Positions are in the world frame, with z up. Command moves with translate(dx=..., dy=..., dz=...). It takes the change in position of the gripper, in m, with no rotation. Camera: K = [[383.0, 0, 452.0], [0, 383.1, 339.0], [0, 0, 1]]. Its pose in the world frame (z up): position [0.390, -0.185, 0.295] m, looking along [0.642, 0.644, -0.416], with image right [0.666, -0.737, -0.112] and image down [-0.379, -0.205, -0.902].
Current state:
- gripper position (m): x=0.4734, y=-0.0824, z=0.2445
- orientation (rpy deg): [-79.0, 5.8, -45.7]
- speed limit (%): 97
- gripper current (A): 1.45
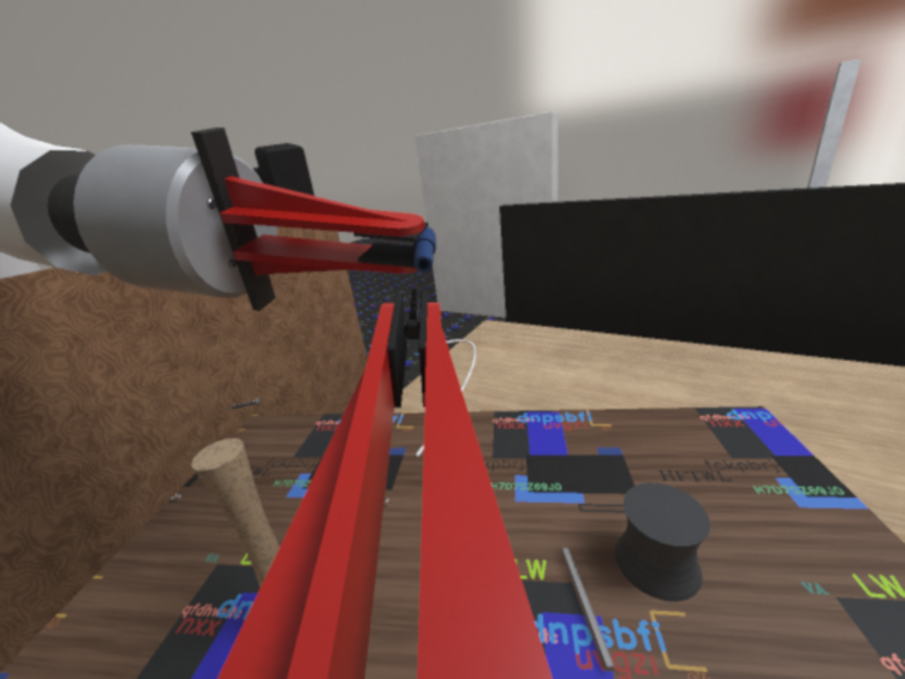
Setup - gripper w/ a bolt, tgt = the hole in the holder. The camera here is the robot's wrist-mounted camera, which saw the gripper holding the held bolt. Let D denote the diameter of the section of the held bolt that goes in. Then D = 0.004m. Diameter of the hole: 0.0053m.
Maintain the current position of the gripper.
translate(dx=0.0000, dy=0.0000, dz=0.0000)

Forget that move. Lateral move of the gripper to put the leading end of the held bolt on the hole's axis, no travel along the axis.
translate(dx=0.0017, dy=-0.0016, dz=-0.0007)
